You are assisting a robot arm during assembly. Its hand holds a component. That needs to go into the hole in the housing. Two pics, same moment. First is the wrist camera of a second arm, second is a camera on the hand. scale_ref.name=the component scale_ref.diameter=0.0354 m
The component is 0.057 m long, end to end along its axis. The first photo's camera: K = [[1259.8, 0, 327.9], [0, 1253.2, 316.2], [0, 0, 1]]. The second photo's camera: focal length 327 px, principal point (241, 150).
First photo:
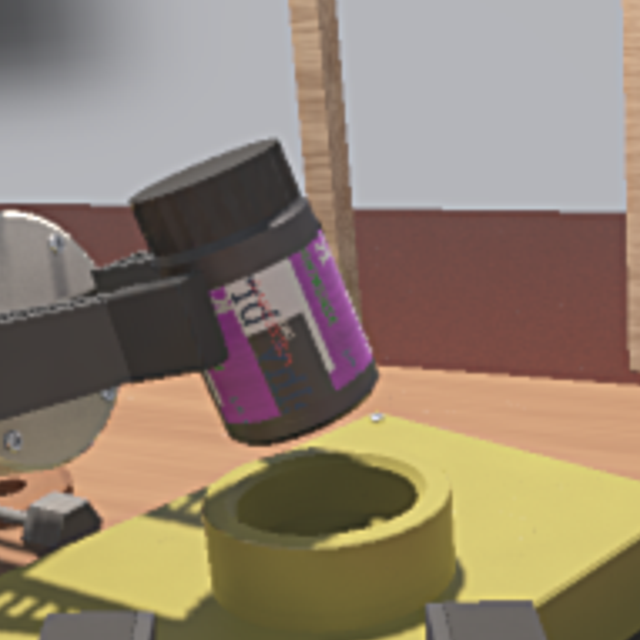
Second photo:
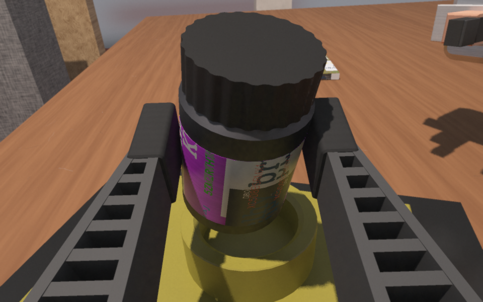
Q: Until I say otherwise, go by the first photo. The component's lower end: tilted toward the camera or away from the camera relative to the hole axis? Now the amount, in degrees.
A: toward, 1°
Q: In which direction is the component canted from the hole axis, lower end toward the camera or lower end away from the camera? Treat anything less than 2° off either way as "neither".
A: neither
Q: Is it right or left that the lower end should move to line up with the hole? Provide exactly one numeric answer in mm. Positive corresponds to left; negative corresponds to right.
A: -2.5
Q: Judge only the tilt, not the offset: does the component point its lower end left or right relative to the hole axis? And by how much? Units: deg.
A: right, 17°
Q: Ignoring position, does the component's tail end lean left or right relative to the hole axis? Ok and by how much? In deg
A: left, 17°
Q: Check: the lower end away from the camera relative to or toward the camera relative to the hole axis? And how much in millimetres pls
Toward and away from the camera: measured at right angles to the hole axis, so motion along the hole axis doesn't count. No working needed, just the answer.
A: away, 7.4 mm
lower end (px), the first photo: (306, 410)
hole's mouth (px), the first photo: (326, 491)
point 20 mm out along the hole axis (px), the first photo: (318, 403)
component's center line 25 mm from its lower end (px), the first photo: (262, 307)
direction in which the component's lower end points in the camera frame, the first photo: [0.37, 0.90, 0.25]
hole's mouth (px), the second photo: (248, 214)
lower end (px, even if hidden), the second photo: (233, 192)
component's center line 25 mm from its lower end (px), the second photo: (240, 141)
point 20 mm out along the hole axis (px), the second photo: (246, 172)
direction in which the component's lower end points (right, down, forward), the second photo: [-0.10, 0.69, 0.71]
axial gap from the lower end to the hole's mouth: 16.0 mm
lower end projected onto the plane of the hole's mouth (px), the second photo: (235, 225)
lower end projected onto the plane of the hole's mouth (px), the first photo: (313, 478)
